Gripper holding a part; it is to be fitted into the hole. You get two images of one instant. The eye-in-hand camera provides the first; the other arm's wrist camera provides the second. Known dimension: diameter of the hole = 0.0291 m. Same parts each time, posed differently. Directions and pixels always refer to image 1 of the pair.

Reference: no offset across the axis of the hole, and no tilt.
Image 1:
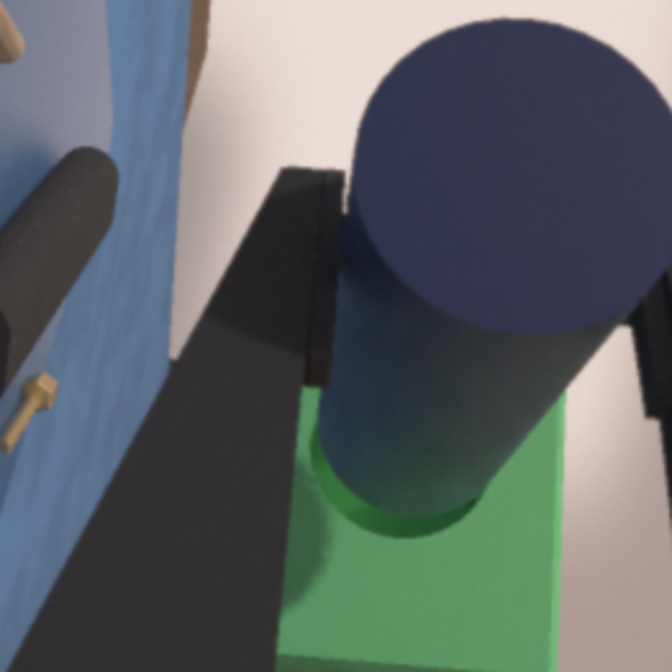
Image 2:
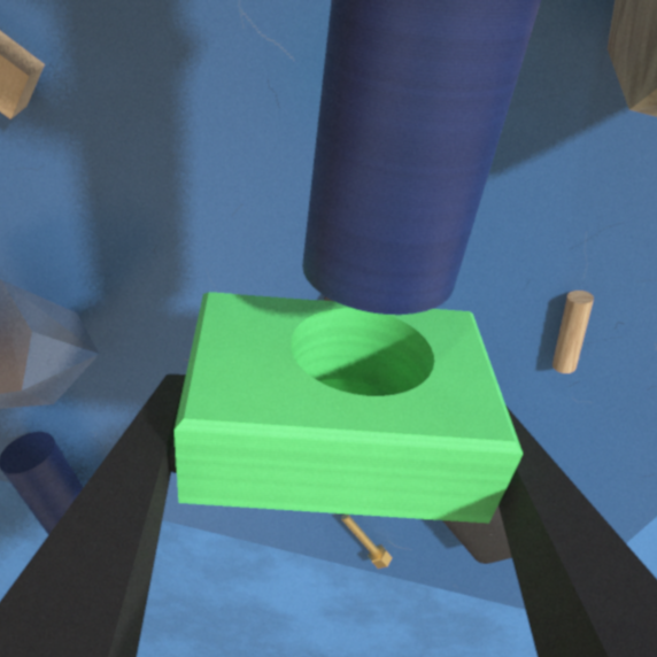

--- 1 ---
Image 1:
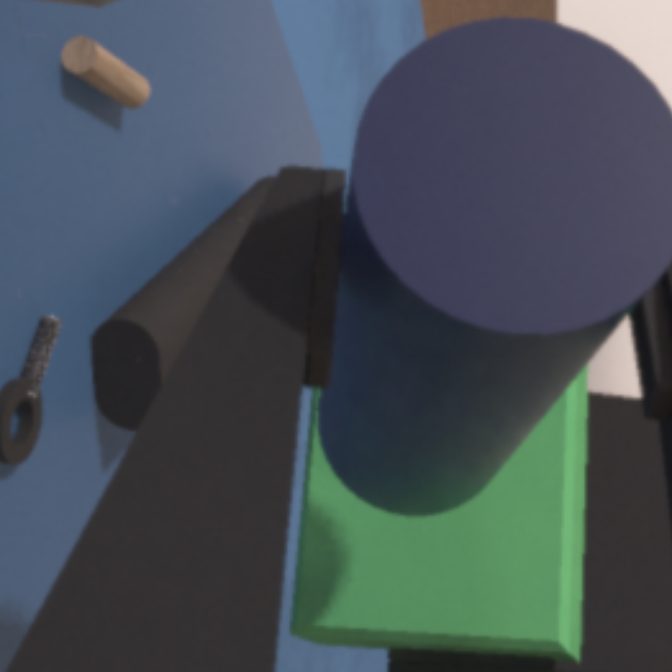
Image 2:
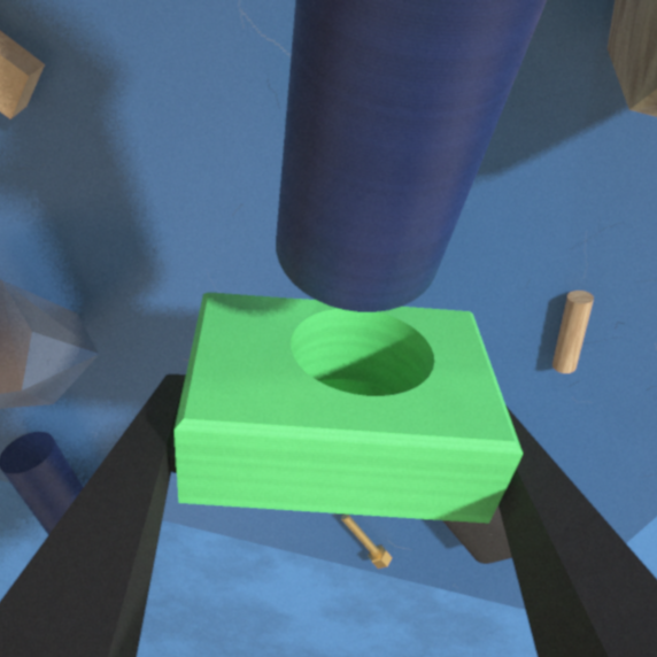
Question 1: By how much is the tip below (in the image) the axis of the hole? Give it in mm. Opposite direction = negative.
5.6

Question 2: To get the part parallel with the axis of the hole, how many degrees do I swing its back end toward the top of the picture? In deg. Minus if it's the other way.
1.1

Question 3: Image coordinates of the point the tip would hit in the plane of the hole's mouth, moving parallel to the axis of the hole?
(443, 454)

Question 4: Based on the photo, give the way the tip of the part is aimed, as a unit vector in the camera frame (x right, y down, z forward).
[-0.06, 0.32, 0.95]

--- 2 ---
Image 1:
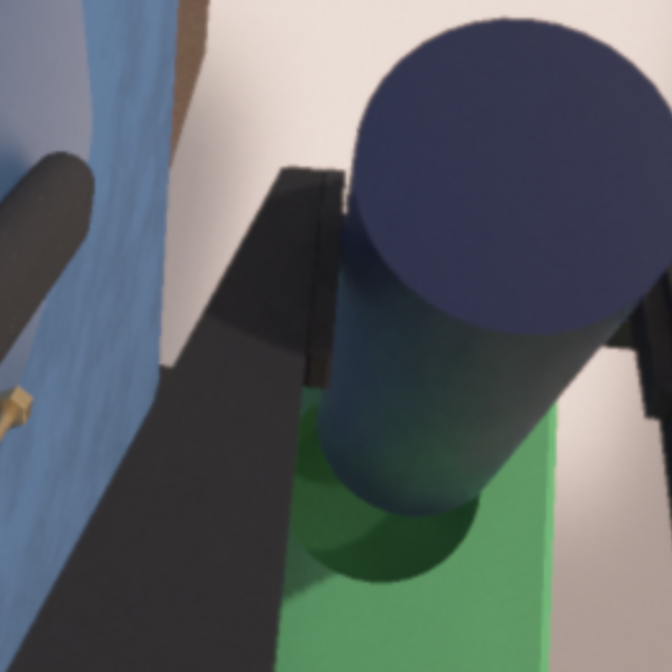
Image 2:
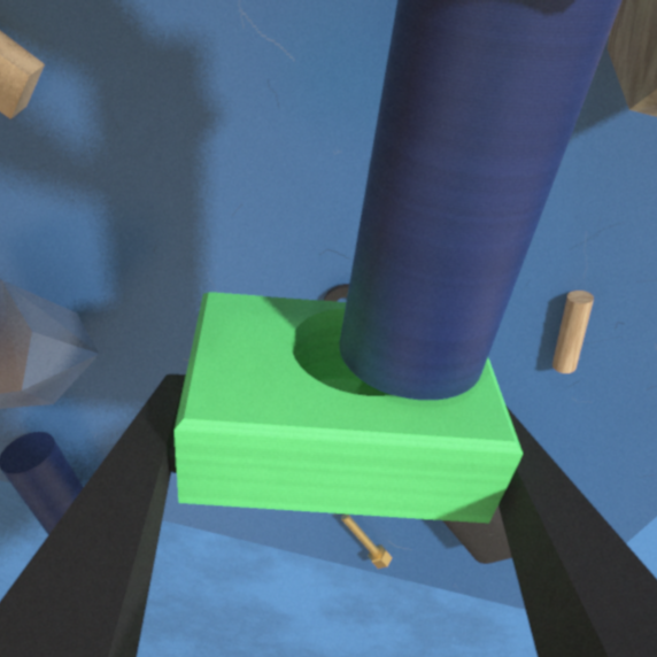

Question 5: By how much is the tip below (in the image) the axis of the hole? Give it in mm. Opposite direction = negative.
-8.3

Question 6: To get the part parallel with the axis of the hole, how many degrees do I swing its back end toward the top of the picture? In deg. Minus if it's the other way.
0.0

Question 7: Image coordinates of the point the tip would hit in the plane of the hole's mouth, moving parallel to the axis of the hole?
(412, 423)

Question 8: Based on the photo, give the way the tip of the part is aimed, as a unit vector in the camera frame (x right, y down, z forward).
[-0.06, 0.32, 0.95]

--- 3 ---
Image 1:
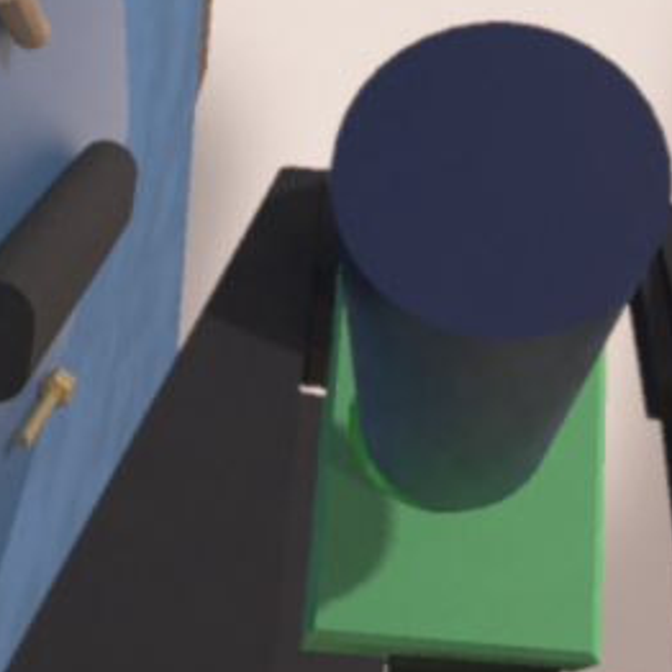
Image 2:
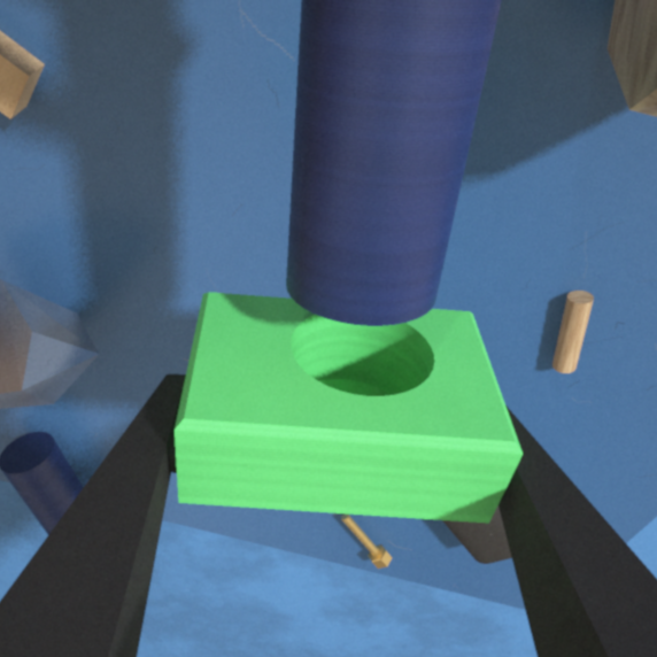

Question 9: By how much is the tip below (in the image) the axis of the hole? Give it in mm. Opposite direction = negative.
2.7

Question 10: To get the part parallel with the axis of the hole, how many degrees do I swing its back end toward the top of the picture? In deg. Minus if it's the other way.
1.4

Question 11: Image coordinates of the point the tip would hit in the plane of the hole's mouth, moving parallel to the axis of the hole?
(444, 436)

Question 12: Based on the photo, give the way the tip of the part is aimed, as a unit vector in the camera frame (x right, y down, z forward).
[0.03, 0.31, 0.95]

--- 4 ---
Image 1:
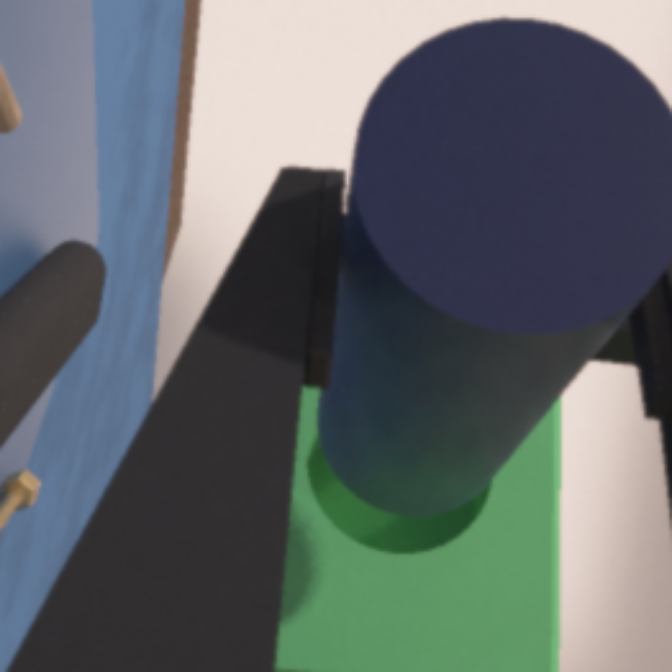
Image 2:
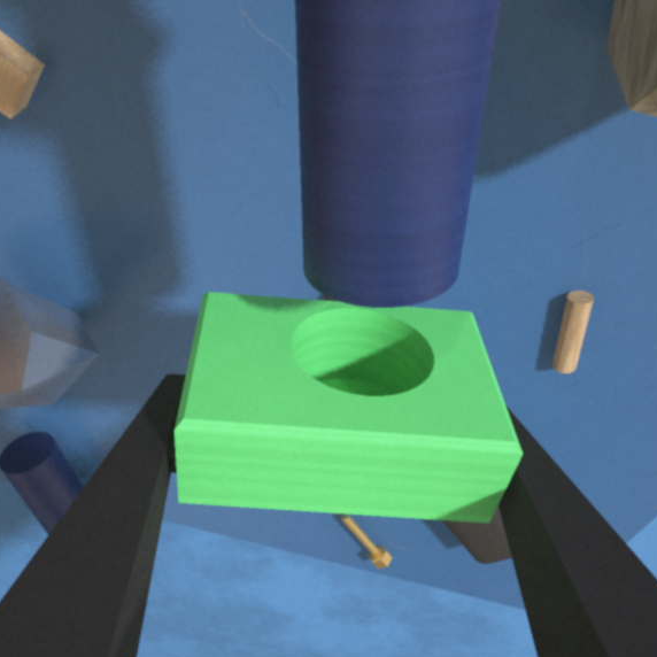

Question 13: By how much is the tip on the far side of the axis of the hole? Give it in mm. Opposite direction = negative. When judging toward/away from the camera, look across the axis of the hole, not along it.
0.2

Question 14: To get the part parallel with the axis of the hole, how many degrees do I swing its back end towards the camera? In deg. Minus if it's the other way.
-7.2

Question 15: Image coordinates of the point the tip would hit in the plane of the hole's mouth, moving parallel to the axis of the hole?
(400, 460)

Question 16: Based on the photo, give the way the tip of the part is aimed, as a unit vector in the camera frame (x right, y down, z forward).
[-0.06, 0.32, 0.95]
